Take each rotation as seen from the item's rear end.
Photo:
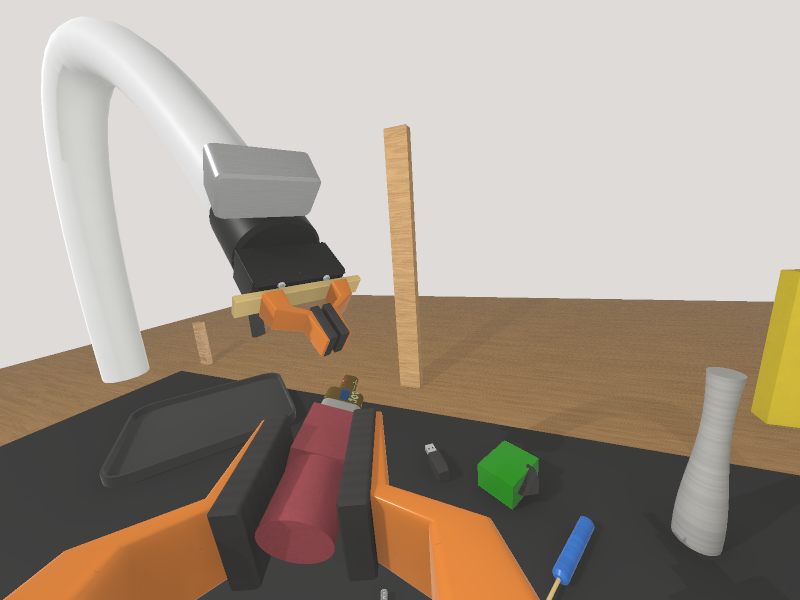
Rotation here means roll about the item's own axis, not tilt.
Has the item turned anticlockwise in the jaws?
No
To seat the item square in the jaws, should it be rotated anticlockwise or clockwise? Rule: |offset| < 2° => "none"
Anticlockwise
